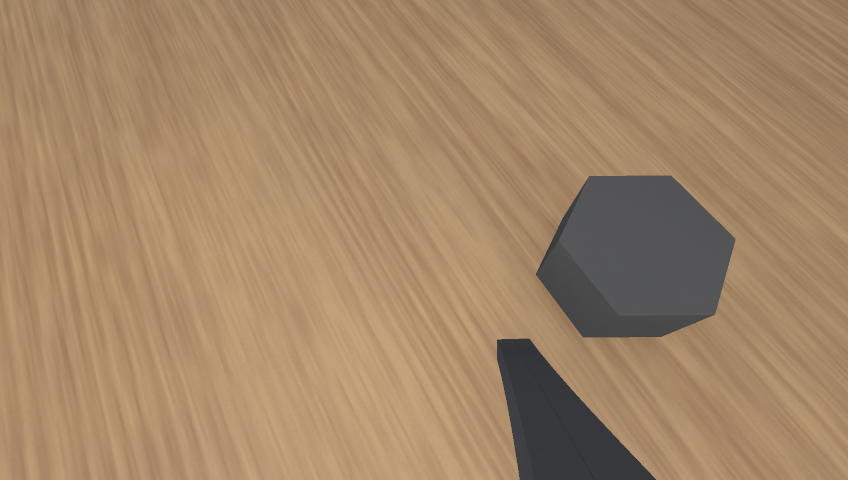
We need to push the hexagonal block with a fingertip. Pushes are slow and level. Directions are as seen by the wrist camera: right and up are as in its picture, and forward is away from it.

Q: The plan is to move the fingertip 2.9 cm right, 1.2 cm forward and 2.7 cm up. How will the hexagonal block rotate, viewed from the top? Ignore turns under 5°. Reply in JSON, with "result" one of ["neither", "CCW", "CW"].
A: {"result": "CW"}

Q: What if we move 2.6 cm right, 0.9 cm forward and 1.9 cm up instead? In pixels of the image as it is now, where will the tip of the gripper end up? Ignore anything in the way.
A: (579, 285)

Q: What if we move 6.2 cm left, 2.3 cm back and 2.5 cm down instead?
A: (307, 455)

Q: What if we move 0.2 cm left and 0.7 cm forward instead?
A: (503, 341)
